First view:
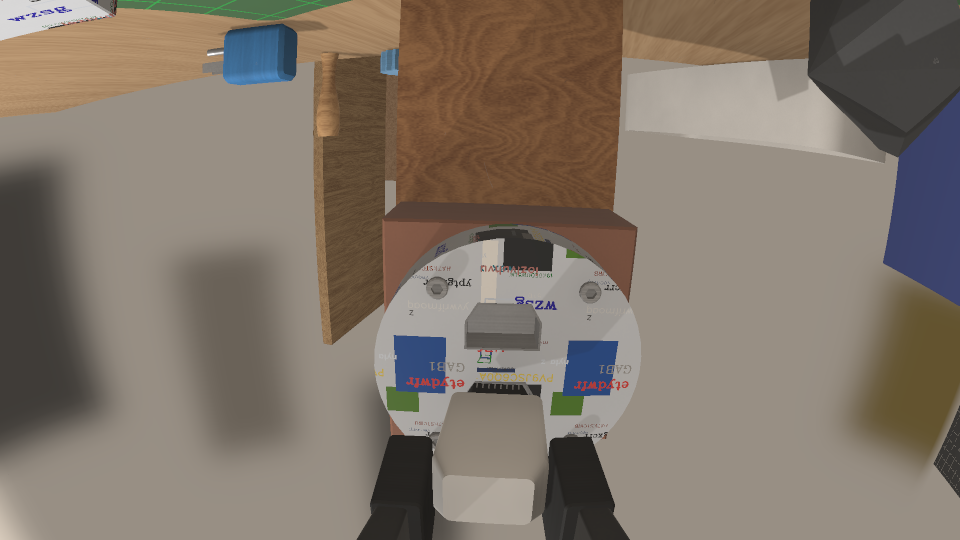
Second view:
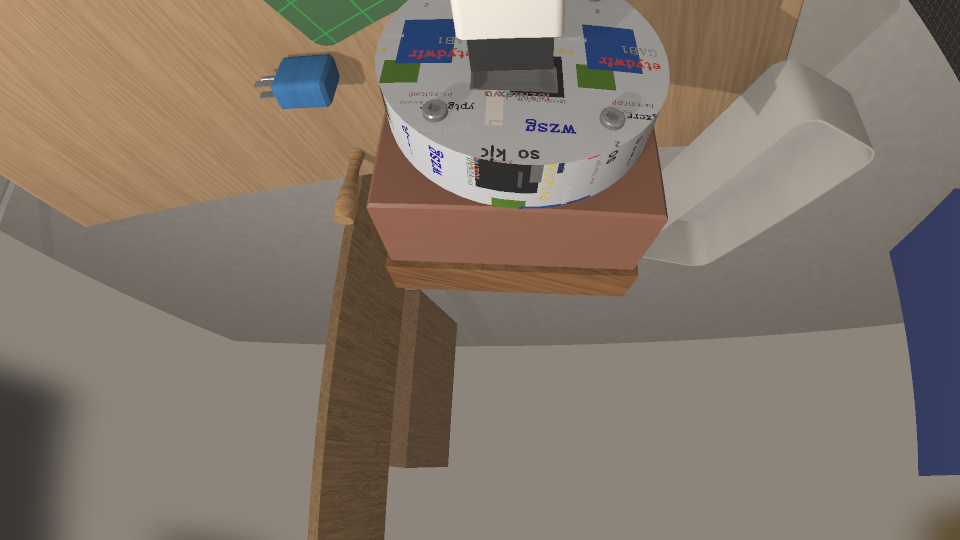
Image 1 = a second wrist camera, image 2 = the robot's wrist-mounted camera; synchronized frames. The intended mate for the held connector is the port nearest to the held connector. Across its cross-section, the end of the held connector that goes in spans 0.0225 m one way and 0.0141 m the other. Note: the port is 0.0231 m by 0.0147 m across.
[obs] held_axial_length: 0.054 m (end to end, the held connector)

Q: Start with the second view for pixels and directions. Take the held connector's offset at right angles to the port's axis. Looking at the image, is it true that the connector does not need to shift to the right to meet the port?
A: No
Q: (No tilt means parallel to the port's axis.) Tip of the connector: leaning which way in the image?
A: Right
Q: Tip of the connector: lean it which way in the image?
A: Left
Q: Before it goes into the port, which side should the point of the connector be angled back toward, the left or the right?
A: It should be angled back toward the left.
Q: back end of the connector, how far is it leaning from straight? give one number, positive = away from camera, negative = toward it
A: +6°
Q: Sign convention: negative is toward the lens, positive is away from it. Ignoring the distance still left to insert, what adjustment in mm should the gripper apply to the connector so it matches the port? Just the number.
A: -2
